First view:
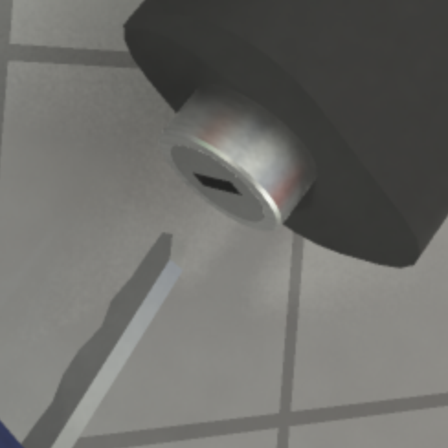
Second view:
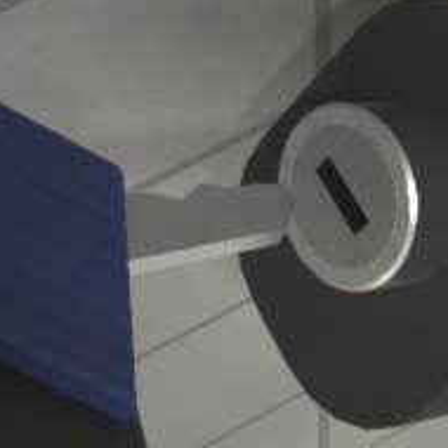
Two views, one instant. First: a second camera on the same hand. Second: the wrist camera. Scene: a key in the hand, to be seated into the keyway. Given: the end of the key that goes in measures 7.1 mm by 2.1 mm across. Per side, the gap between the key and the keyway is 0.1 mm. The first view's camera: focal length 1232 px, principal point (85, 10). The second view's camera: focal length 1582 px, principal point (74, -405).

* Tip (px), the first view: (173, 238)
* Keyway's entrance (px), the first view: (216, 183)
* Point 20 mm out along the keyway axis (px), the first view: (110, 320)
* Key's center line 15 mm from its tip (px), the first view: (101, 352)
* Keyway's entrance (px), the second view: (341, 195)
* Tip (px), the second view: (284, 200)
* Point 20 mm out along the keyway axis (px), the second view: (196, 207)
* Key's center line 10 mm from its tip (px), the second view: (205, 215)
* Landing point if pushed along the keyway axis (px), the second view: (341, 195)
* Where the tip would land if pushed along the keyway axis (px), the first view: (216, 183)
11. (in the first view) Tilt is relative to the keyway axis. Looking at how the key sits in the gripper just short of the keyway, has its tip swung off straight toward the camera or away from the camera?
Its tip has swung 2.1° toward the camera.
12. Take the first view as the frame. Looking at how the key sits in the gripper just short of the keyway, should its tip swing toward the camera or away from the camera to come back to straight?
Its tip should swing 2.1° away from the camera.
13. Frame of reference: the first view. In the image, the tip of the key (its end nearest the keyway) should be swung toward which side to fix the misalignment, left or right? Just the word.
right
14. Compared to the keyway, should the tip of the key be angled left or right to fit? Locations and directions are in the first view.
Right.
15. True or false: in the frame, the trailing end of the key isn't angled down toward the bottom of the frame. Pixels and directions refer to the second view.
False
